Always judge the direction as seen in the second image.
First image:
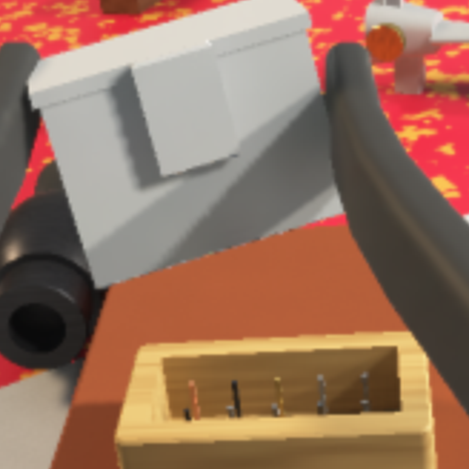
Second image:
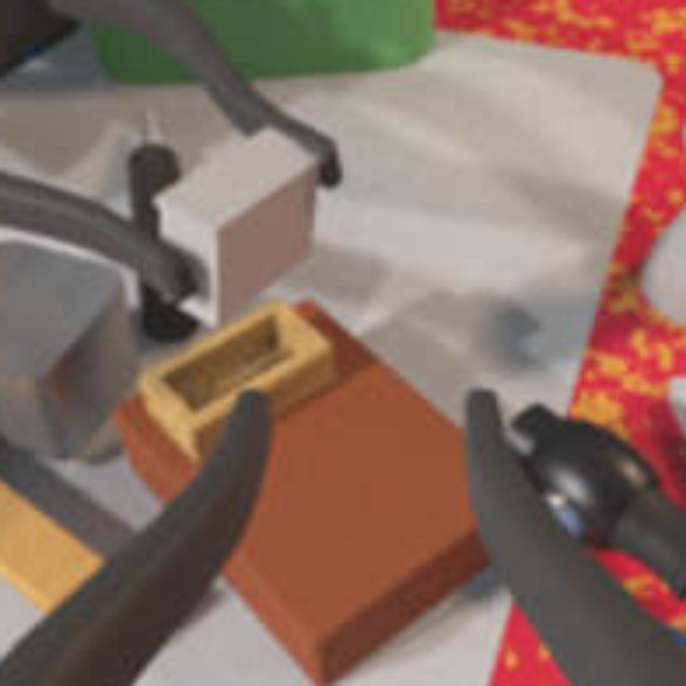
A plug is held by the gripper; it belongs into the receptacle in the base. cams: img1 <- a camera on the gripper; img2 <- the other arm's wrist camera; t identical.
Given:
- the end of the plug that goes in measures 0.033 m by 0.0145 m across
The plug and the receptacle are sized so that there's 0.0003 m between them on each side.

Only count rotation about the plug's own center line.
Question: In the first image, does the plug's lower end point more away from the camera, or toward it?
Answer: away

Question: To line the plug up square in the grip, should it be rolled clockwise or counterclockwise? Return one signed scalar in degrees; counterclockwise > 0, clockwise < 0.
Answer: -10

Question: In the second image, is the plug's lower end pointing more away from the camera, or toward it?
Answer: away
